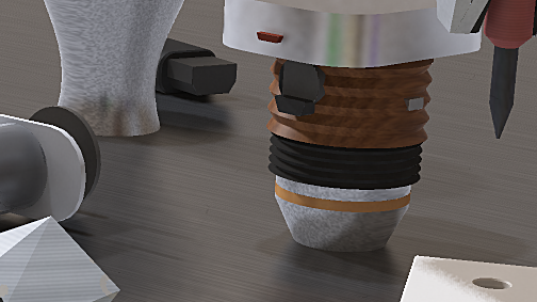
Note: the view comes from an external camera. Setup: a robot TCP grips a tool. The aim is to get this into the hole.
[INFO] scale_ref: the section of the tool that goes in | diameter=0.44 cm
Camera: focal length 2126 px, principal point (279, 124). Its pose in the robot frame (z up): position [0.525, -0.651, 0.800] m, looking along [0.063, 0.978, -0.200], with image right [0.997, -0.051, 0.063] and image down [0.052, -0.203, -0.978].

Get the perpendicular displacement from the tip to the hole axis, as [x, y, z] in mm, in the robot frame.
[0.9, -1.9, 0.0]
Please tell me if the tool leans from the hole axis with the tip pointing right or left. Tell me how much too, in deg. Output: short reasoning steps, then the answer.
Tip at (497, 138)
20 mm back along its center line: (507, 33)
If it were straight, that would be at (507, 30)
The difference has a component of 0.9 px right
At about 5.56 px/mm, that's 0.9 / 5.56 = 0.2 mm
Its back end leans asin(0.2 / 20) = 1° that way, so its tip points left
=> 1° left
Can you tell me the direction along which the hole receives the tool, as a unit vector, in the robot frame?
[0.00, 0.00, -1.00]
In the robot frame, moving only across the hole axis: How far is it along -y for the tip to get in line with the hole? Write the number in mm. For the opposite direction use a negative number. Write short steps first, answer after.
Move right ≈ 1.2 mm, along [0.99, -0.17, 0.00]
Move to the far side ≈ -1.8 mm, along [0.17, 0.99, 0.00]
y: 1.2 × -0.17 + -1.8 × 0.99 = -2.0 mm
=> 2.0
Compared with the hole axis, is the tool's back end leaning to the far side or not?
no
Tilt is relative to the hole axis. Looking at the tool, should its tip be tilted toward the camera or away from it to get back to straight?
toward
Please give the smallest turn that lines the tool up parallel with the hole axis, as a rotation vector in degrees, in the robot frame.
[-7, 1, 0]
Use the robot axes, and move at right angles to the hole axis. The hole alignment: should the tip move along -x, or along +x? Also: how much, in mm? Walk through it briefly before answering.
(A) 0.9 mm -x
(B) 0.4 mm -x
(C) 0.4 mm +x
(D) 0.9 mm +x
Move right ≈ 1.2 mm, along [0.99, -0.17, 0.00]
Move to the far side ≈ -1.8 mm, along [0.17, 0.99, 0.00]
x: 1.2 × 0.99 + -1.8 × 0.17 = 0.9 mm
=> D
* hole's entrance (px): (492, 283)
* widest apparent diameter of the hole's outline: 37 px
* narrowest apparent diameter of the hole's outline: 10 px
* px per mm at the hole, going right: 5.4
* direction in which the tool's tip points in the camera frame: [-0.06, 0.95, 0.32]
